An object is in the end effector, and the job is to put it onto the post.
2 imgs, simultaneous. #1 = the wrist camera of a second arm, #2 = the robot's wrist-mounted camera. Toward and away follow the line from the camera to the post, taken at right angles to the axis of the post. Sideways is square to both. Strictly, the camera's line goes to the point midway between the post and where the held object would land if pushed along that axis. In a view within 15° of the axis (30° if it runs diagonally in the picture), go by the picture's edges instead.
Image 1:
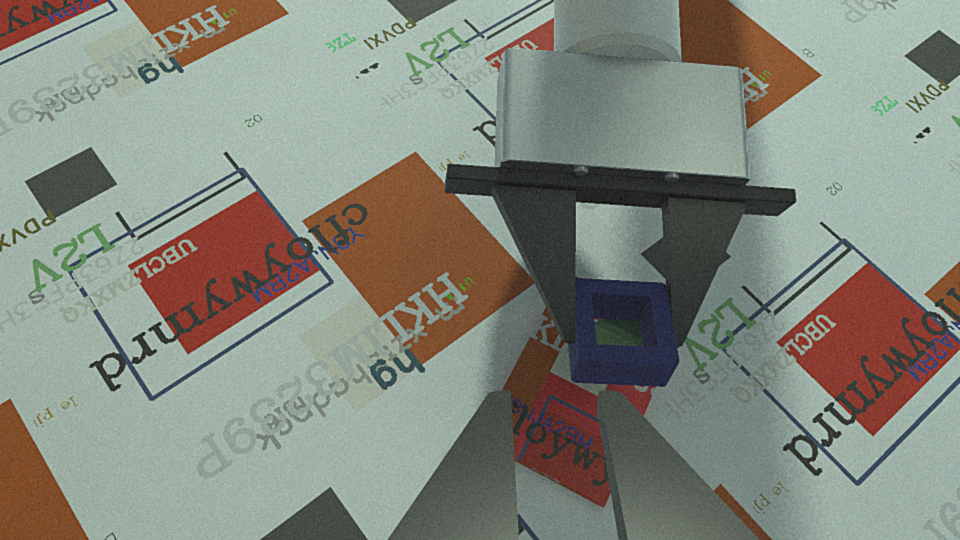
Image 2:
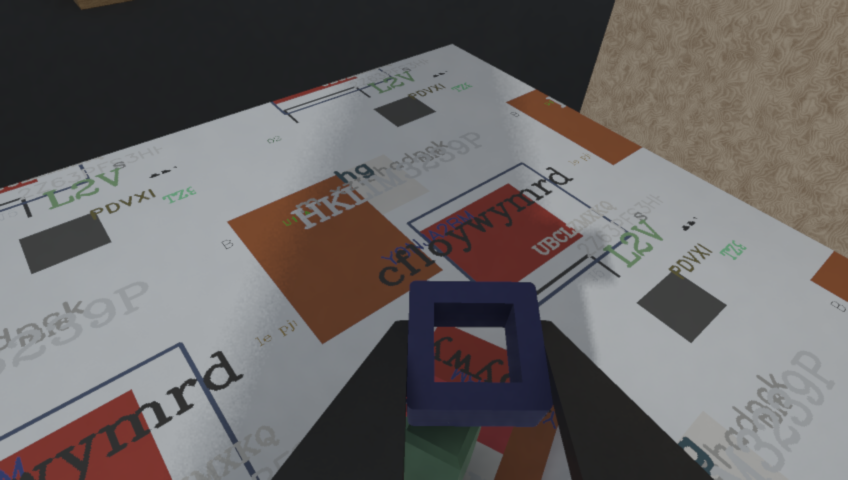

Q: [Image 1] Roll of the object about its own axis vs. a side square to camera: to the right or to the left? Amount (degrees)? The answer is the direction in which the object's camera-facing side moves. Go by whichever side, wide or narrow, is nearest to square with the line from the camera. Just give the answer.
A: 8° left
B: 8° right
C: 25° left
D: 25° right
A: D
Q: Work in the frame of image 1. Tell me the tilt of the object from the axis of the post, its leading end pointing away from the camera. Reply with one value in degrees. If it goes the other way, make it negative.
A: -10
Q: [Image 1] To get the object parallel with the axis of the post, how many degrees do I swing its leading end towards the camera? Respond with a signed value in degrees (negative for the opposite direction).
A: -10
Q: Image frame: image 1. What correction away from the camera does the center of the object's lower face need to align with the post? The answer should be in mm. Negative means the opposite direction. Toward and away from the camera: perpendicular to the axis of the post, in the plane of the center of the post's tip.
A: 16.3
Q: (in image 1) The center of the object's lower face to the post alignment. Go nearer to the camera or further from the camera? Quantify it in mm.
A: Further, 16.3 mm
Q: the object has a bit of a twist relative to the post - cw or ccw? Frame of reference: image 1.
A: ccw
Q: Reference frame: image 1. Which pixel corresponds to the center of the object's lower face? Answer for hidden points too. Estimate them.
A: (614, 343)
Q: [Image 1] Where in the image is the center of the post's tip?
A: (629, 314)
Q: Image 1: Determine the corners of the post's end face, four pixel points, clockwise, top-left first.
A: (618, 290), (653, 307), (639, 338), (603, 321)
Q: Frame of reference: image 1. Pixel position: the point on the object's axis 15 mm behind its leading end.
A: (623, 321)
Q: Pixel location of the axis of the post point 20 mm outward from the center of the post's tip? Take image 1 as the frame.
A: (641, 291)
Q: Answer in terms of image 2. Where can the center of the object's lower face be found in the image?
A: (470, 362)
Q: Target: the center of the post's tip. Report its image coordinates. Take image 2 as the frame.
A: (443, 418)
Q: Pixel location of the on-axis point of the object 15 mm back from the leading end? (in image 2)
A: (475, 341)
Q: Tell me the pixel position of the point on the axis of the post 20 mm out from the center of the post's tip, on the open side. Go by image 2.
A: (449, 382)
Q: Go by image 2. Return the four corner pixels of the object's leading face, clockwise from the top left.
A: (409, 306), (524, 307), (539, 427), (407, 426)
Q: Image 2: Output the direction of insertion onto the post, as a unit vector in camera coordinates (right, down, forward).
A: [-0.05, 0.70, 0.71]
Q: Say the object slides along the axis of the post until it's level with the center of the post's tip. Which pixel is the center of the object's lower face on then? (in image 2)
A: (468, 371)
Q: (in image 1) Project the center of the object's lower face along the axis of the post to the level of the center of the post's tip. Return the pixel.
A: (611, 348)
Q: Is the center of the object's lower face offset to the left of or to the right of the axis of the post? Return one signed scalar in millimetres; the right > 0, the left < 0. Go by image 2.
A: 4.0
